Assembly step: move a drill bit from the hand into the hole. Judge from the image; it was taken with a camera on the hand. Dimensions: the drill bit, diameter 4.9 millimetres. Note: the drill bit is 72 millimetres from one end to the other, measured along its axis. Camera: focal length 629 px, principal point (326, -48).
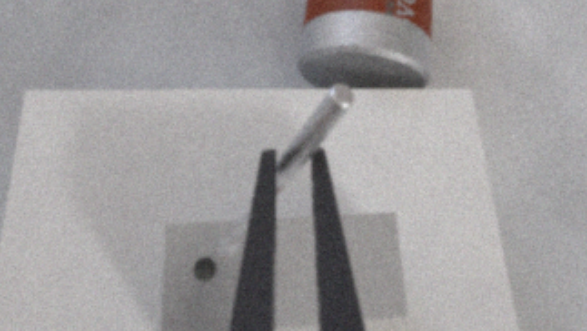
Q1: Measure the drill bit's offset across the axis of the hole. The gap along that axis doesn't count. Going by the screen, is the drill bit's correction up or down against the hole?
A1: The correction is down on the screen.
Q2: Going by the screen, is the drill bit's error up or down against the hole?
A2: The error is up on the screen.
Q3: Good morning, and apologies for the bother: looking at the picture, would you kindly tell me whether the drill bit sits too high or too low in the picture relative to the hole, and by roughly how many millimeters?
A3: Too high, by 3 mm
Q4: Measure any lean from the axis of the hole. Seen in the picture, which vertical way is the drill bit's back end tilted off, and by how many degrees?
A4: Up, 16°
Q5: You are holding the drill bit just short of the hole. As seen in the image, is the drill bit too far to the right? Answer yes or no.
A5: Yes
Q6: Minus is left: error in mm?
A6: 3 mm
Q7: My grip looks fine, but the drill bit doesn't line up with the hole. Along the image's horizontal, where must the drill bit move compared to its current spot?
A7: To the left of it.
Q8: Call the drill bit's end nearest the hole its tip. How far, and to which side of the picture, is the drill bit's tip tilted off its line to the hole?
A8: 12° to the left
